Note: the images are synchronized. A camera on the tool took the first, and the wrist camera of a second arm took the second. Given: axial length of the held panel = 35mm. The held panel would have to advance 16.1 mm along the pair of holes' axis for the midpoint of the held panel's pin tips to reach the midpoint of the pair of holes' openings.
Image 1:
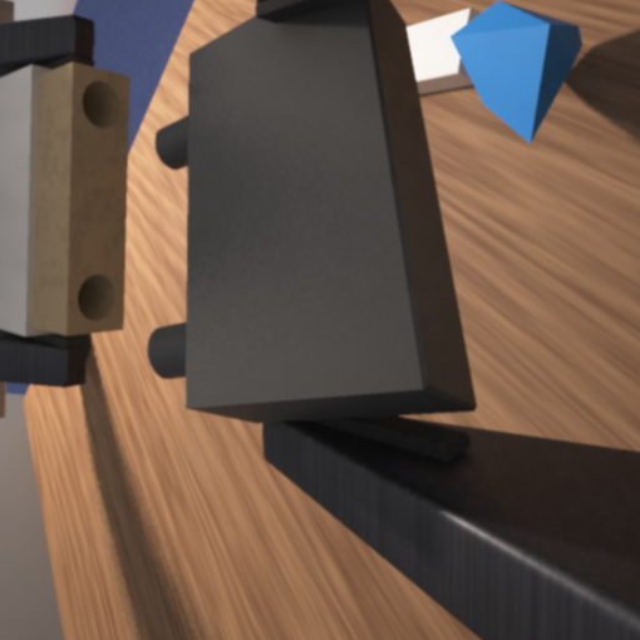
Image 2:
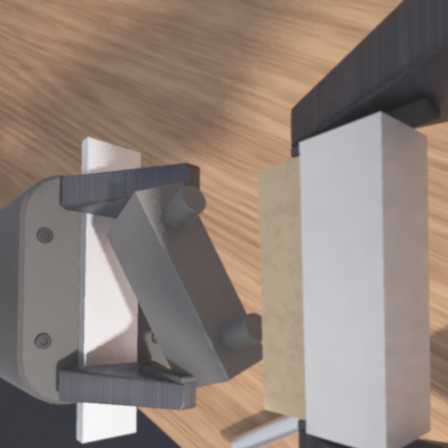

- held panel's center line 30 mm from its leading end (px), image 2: [170, 299]
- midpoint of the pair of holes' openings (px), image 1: [99, 201]
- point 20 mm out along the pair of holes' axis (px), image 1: [183, 196]
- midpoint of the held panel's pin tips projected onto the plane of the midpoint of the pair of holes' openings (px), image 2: [281, 255]
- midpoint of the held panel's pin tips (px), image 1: [164, 244]

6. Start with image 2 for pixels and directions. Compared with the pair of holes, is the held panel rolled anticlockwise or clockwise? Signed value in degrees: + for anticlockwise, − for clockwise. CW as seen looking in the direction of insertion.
-18
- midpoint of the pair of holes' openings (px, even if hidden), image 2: [281, 290]

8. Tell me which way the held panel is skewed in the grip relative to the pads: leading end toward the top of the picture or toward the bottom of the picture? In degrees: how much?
up, 15°
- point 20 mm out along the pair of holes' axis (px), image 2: [214, 293]
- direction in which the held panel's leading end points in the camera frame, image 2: [0.49, -0.25, -0.84]
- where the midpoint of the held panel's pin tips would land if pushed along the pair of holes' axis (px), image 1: [99, 241]

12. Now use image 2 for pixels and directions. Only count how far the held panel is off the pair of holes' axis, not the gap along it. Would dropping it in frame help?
Yes

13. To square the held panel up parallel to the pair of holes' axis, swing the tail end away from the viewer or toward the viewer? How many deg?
toward, 8°

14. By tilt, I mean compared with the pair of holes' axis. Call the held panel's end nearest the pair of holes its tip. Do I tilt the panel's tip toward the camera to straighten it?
No.

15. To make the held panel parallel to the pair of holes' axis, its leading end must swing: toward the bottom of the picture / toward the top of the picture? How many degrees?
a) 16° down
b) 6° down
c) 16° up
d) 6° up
a

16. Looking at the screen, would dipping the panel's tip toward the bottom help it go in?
Yes

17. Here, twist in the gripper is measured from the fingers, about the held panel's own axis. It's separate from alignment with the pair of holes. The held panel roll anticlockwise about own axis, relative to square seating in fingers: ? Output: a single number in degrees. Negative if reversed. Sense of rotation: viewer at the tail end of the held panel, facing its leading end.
-23
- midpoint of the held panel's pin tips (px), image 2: [225, 262]
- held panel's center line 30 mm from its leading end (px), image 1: [365, 179]

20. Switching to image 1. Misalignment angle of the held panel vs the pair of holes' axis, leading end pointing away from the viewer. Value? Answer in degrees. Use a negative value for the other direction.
-9

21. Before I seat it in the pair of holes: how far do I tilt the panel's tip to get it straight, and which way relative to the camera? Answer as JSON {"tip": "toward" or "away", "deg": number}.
{"tip": "away", "deg": 9}
